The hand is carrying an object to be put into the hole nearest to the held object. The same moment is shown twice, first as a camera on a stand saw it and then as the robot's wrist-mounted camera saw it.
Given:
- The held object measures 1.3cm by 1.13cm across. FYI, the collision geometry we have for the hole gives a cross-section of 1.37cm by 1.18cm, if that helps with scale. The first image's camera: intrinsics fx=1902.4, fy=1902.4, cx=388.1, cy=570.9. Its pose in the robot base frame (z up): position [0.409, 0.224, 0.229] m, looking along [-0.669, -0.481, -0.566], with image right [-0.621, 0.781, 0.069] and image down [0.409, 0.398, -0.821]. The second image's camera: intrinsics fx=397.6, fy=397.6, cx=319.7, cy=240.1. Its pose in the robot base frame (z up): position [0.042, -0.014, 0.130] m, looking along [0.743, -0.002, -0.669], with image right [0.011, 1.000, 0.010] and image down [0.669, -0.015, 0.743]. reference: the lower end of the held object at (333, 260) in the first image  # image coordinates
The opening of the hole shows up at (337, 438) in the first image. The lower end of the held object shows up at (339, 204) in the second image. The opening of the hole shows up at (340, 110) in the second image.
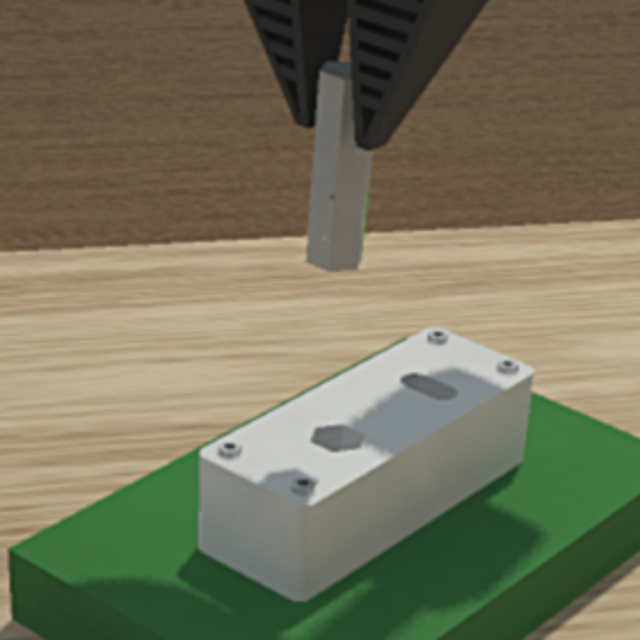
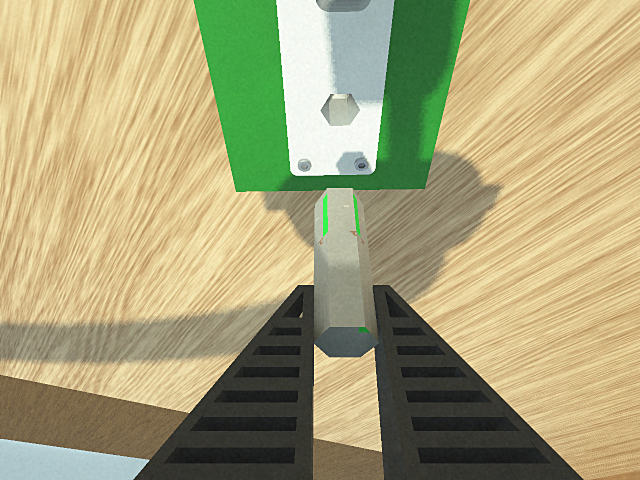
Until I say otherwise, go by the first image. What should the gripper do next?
Swing the object's rear end 3° closer to the camera, pivoting on its tip. Shift the object 3.2 mm right. Then slide it straight in.
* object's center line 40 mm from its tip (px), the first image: (349, 78)
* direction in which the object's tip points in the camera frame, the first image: [-0.09, 0.84, 0.53]
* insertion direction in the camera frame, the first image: [-0.07, 0.82, 0.57]
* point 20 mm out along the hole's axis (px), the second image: (343, 144)
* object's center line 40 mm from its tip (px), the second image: (345, 335)
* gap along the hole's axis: 44.4 mm
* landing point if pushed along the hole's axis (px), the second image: (333, 116)
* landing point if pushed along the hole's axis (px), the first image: (323, 438)
